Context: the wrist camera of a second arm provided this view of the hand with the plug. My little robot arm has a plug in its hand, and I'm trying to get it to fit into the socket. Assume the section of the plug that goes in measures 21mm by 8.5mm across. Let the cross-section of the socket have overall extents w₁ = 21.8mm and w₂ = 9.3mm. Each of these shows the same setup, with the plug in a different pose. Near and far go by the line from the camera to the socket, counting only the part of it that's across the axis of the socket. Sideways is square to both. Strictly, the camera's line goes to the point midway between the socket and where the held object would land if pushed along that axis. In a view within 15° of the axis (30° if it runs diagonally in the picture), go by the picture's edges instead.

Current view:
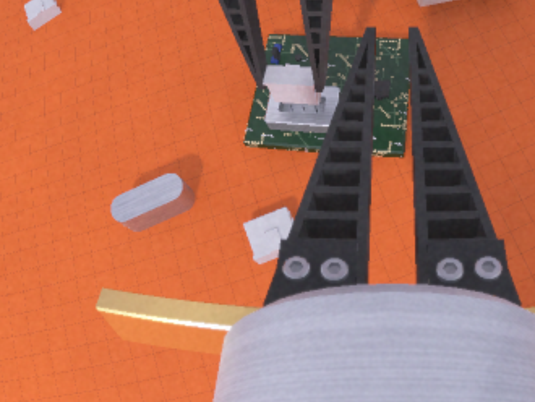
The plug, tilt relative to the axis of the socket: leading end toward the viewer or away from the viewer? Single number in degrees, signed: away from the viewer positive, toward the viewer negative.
0

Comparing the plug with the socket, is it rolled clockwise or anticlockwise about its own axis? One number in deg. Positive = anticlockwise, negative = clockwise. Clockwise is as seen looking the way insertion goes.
0

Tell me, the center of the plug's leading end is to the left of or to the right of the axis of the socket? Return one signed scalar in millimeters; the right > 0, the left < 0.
0

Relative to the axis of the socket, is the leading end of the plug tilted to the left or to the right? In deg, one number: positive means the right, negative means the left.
0

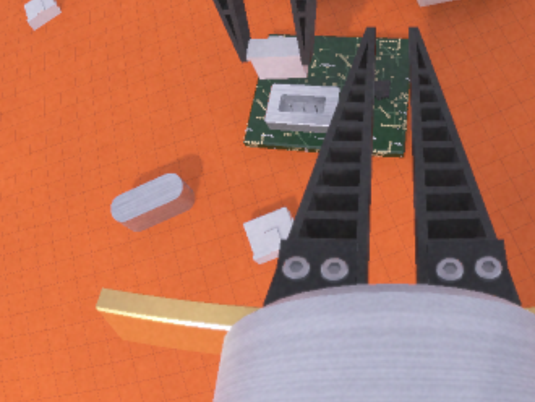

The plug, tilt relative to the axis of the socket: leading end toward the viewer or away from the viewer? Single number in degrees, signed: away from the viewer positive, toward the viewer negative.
1

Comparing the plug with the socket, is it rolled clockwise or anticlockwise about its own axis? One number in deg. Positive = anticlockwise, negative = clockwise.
6

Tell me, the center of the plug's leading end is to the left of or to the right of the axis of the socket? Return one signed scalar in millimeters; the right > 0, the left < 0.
-1

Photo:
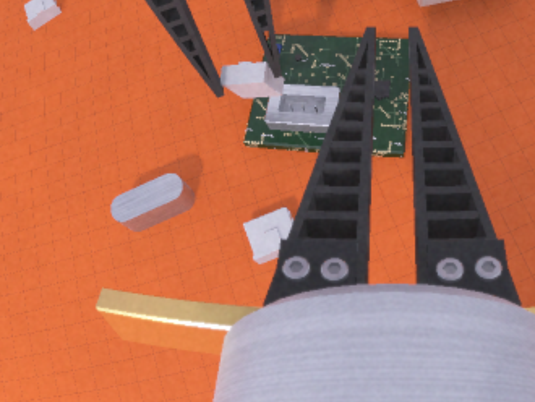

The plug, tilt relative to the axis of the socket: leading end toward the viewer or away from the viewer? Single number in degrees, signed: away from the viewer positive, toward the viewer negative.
0

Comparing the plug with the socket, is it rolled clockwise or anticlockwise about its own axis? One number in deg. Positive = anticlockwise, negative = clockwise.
1

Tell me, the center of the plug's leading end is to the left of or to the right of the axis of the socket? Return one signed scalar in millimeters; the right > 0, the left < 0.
-13

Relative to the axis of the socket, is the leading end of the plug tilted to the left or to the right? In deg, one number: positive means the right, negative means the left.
18

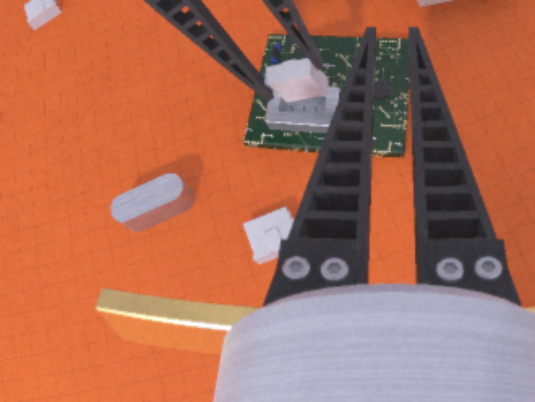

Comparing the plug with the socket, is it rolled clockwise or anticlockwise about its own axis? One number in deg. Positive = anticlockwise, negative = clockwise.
5

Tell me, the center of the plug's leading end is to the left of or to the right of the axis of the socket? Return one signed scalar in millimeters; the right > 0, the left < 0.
5

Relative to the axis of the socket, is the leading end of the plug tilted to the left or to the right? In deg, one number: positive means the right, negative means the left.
17
